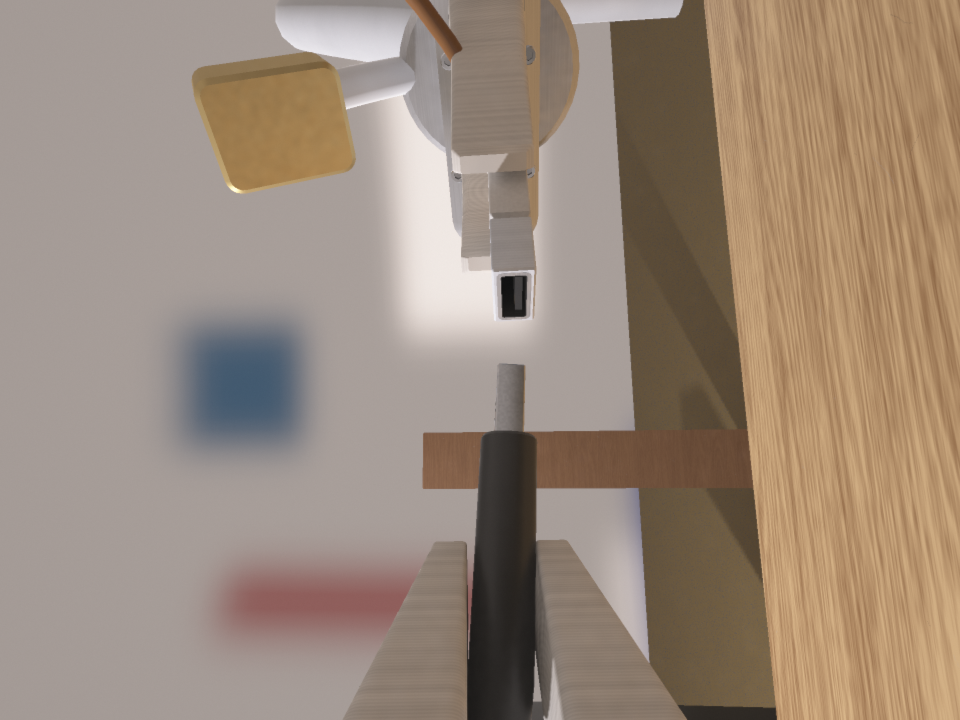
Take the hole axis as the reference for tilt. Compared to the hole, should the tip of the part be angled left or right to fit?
Left.
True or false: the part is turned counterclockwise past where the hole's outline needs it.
False
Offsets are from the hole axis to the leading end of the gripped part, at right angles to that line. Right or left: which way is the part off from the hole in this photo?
It's off to the left.
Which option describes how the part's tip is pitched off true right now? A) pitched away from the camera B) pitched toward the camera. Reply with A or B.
B
